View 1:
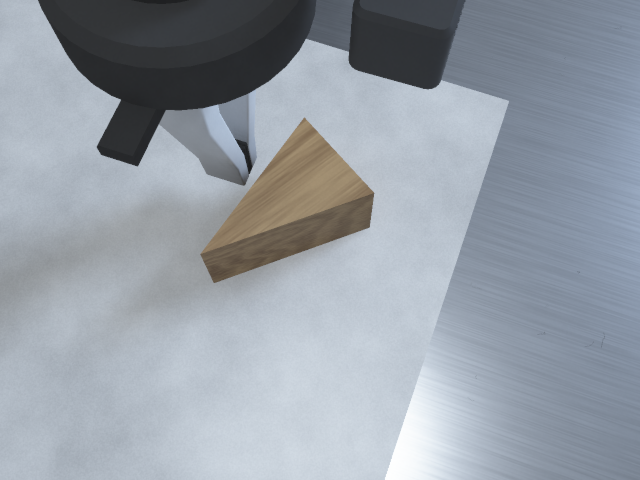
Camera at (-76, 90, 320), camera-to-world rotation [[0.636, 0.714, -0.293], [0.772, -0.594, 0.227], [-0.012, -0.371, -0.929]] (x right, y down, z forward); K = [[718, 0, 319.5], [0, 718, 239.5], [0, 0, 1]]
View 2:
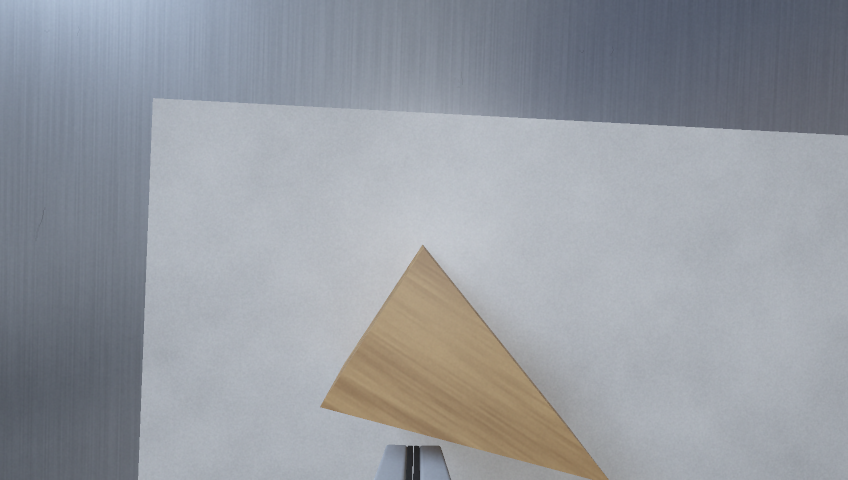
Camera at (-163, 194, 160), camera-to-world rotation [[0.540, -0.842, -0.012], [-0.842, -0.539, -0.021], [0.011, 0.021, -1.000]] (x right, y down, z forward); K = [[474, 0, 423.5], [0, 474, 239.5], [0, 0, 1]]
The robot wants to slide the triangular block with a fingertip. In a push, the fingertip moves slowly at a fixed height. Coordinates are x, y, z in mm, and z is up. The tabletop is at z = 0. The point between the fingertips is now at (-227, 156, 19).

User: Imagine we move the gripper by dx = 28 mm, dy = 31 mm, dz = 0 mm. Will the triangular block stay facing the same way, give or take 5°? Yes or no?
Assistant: No

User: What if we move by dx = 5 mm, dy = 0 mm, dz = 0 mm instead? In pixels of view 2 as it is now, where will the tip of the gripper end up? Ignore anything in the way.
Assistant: (422, 462)
